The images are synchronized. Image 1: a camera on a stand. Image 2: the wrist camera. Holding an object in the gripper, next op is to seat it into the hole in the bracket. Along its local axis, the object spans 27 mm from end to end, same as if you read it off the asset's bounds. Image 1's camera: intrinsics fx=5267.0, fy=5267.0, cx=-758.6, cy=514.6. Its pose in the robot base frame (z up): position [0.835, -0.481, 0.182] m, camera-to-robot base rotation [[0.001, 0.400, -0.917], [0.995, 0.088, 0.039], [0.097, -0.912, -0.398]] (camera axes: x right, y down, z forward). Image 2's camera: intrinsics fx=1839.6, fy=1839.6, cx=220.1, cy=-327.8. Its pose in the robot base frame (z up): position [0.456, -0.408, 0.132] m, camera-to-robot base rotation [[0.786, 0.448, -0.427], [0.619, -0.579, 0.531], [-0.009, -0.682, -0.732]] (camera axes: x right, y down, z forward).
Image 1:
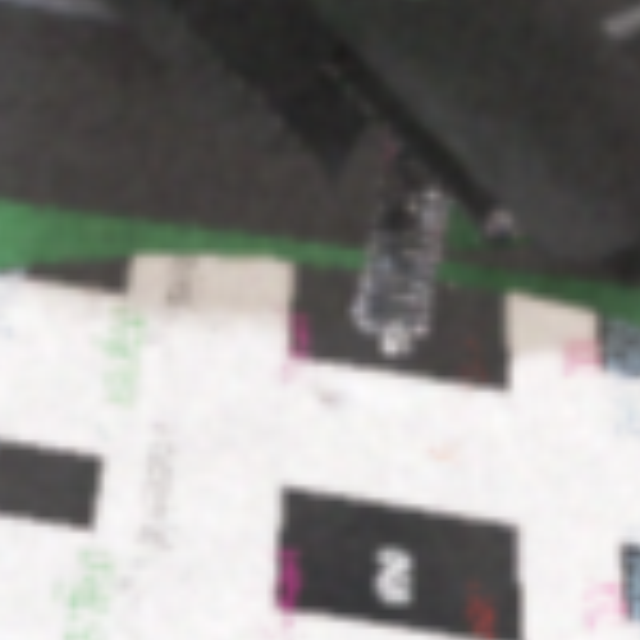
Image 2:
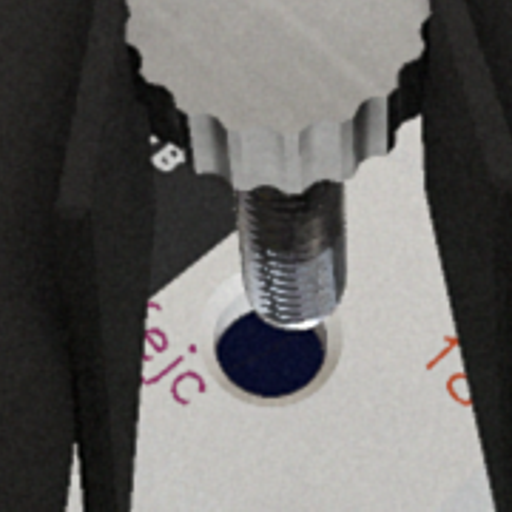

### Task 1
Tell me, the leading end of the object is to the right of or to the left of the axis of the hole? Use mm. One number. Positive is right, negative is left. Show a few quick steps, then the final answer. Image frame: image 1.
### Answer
Leading end at (390, 324), hole at (362, 397)
Gap along the axis ≈ 7.1 mm
Pushed straight in, it lands at (374, 403)
Its miss has a component of 13.2 px right
Scale that way ≈ 12.28 px/mm
Offset = 13.2 / 12.28 = 1.1 mm
So: 1.1

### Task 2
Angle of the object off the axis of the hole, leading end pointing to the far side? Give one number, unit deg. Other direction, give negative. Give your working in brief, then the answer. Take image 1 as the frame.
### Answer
Leading end at (390, 324)
10 mm back along its center line: (411, 208)
If it were straight, that would be at (412, 210)
The difference has a component of 2.8 px to the far side
At about 3.87 px/mm, that's 2.8 / 3.87 = 0.7 mm
Its rear end leans asin(0.7 / 10) = 4° that way, so its leading end points to the near side
So: -4

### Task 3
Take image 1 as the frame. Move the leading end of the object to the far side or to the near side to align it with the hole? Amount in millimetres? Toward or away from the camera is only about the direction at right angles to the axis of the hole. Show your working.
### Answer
Image 1: leading end at (390, 324), hole at (362, 397)
Image 2: leading end at (295, 281), hole at (270, 334)
Let g be the gap along the axis, d the offset away from image 1's camera, and s the offset to the right in image 1
s ≈ 1.1 mm
In image 1 it looks 6.4 mm out along the axis: 0.94 g + 0.35 d = 6.4
In image 2 it looks 1.3 mm across the axis (right is positive): -0.63 d + 0.78 s = 1.3
Solving: g = 7.1 mm, d = -0.7 mm
So: Far side, 0.7 mm
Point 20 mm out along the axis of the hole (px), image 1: (406, 172)
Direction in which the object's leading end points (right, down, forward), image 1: [-0.10, 0.94, 0.33]
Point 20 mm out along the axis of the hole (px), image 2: (274, 171)
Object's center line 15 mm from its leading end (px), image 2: (285, 137)
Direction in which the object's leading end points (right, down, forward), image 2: [0.06, 0.72, 0.70]
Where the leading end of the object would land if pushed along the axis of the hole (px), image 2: (292, 334)
